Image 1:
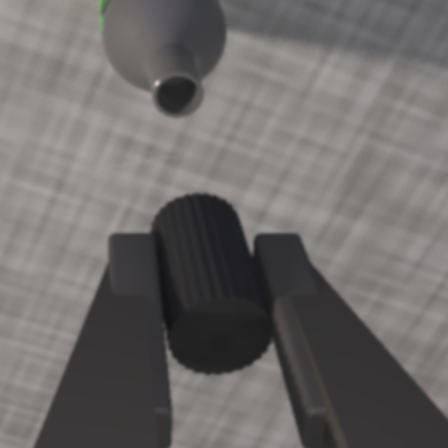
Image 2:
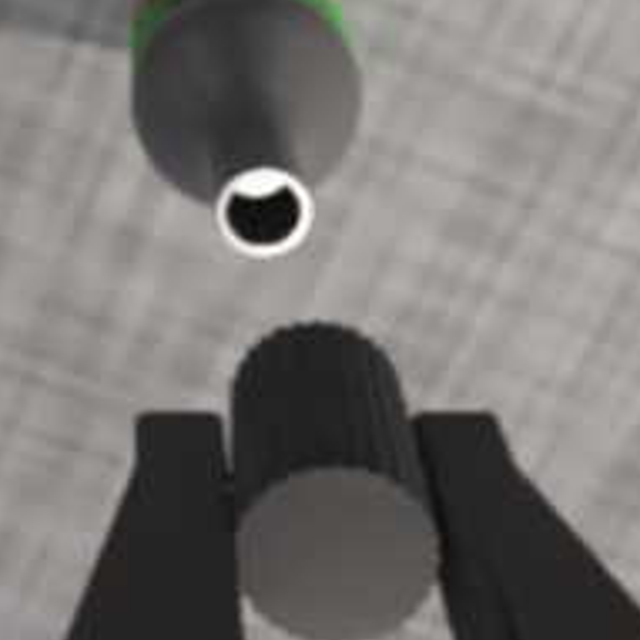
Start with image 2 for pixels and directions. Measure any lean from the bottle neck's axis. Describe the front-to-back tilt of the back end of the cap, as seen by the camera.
Leaning toward the camera
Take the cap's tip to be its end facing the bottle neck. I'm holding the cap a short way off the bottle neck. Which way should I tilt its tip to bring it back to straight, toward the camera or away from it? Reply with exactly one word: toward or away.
toward
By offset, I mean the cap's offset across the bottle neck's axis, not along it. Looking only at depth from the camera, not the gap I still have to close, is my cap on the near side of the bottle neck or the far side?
It's on the near side.
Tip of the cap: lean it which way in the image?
Left
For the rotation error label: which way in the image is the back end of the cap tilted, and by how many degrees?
Left, 1.5°
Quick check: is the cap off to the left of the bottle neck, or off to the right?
It's off to the right.
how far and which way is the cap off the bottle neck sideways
2.1 mm right
